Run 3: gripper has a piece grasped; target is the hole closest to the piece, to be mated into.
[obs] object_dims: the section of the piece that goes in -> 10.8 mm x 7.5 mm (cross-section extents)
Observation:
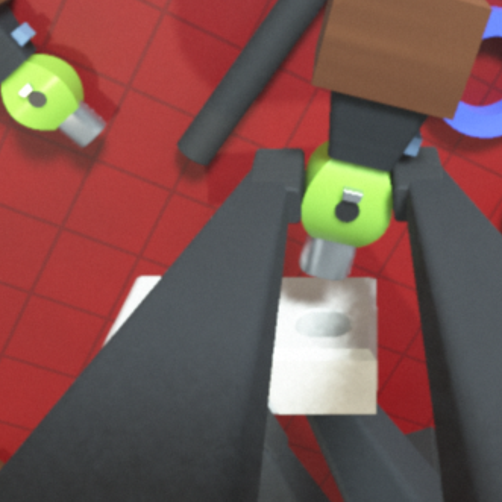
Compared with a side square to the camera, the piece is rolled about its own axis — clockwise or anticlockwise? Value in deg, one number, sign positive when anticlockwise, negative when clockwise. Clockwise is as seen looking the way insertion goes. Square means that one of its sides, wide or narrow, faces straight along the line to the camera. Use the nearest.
+8

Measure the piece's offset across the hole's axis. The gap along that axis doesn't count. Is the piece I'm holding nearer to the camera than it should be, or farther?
It's nearer than it should be.

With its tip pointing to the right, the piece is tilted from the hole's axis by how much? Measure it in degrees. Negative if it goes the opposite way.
-16

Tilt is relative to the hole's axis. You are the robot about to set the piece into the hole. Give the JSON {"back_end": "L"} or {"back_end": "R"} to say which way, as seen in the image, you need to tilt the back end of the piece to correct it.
{"back_end": "L"}
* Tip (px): (323, 268)
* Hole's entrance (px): (322, 322)
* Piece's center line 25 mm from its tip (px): (355, 162)
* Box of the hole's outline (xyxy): [294, 309, 350, 336]
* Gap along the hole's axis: 0.0161 m
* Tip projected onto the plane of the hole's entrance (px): (325, 331)
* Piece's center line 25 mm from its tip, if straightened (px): (320, 158)
